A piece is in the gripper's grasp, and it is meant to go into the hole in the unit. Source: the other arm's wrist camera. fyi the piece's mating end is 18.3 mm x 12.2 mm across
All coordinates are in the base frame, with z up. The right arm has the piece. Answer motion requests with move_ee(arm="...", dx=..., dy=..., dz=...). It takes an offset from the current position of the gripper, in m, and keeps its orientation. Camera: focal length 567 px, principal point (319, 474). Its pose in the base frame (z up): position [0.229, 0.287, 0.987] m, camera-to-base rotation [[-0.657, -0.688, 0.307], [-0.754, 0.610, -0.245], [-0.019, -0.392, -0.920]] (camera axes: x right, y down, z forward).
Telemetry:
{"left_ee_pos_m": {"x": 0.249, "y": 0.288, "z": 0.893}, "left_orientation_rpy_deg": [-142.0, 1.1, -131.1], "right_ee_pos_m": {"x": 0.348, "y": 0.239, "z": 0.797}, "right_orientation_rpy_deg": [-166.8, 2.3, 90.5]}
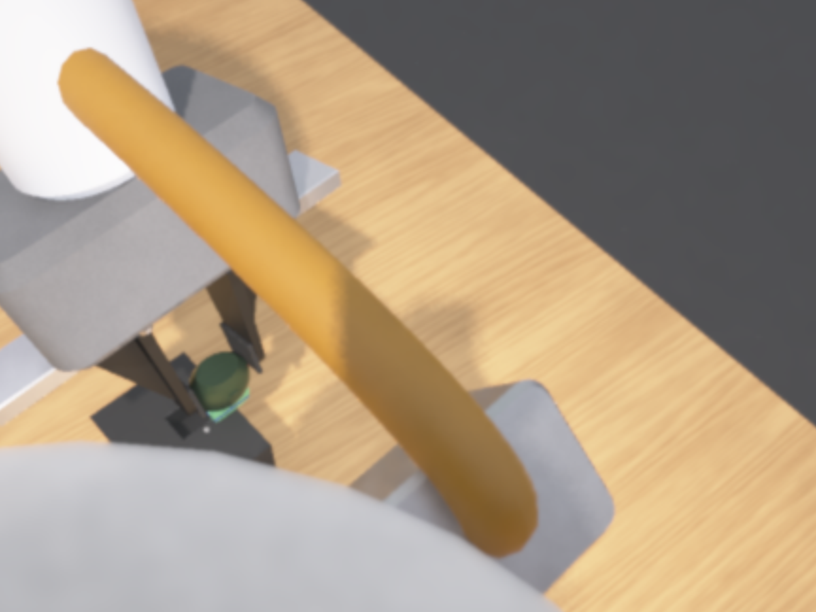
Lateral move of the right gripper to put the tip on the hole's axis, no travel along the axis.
move_ee(arm="right", dx=0.007, dy=0.013, dz=0.000)
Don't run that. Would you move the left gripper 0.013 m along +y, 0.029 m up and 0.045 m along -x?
move_ee(arm="left", dx=-0.045, dy=0.013, dz=0.029)
